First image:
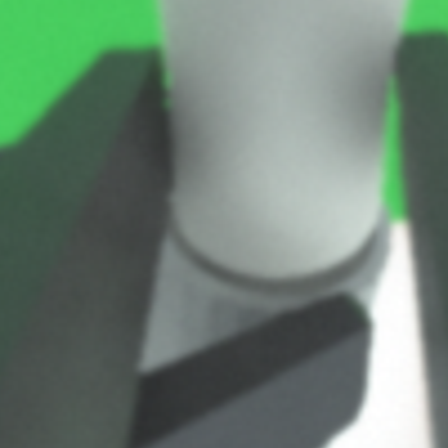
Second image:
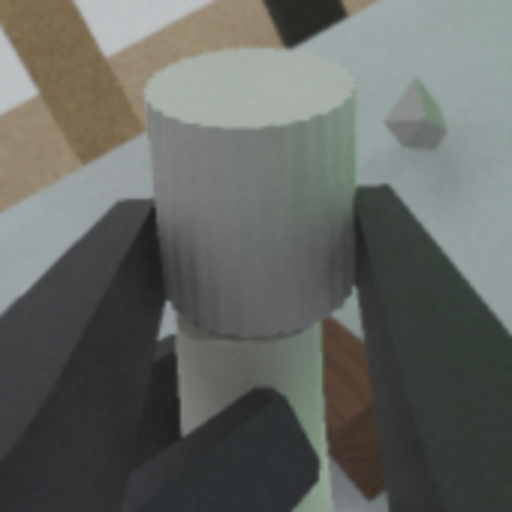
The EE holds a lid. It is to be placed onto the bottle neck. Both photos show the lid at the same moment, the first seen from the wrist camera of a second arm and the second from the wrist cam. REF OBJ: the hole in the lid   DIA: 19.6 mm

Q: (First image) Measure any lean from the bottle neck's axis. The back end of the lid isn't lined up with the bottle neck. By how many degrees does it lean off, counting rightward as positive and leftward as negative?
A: -10°
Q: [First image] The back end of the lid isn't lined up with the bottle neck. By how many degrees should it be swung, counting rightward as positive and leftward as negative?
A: +10°
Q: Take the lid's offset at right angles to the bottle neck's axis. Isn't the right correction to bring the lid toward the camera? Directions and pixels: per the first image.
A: Yes
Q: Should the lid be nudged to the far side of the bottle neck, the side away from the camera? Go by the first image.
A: No
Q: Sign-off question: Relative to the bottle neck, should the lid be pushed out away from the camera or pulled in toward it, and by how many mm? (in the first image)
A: In toward the camera, 1.6 mm
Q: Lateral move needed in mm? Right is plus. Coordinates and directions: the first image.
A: 0.7 mm
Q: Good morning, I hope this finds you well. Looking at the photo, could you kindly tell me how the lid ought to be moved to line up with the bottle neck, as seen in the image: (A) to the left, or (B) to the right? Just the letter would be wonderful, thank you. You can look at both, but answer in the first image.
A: B
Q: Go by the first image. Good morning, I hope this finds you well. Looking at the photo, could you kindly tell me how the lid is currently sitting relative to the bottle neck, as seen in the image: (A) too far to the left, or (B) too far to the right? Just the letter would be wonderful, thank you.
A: A
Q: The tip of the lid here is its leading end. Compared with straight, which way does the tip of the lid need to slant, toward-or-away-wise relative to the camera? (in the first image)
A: Toward the camera
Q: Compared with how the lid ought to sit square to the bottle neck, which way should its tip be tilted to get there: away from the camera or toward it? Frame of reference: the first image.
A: Toward it
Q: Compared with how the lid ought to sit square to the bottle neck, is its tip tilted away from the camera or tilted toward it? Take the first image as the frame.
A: Away from the camera
